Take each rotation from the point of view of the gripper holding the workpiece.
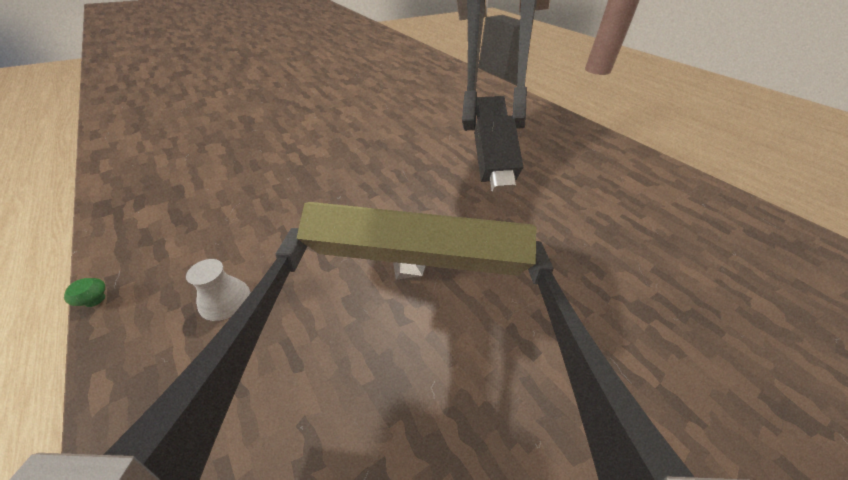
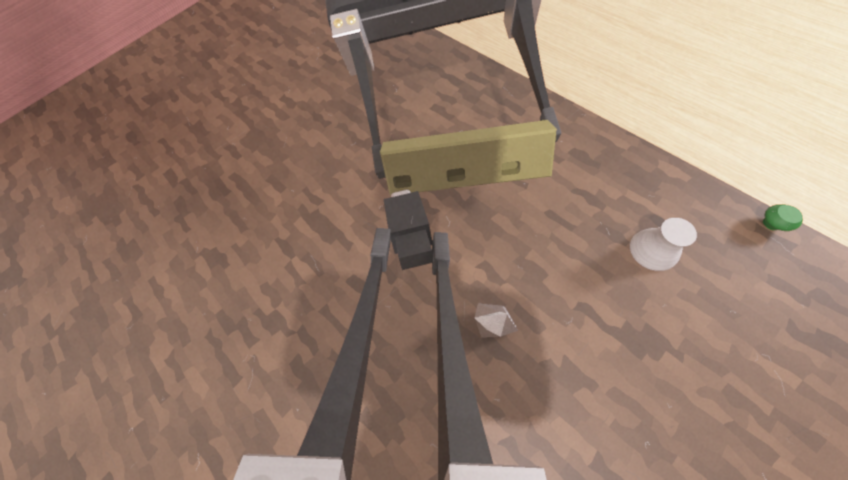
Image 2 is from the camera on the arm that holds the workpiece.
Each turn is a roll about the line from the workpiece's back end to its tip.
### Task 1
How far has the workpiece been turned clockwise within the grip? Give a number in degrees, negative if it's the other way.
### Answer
-14
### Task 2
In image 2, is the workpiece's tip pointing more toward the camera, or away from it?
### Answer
away
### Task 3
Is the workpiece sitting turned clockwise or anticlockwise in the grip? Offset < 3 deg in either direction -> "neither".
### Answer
anticlockwise
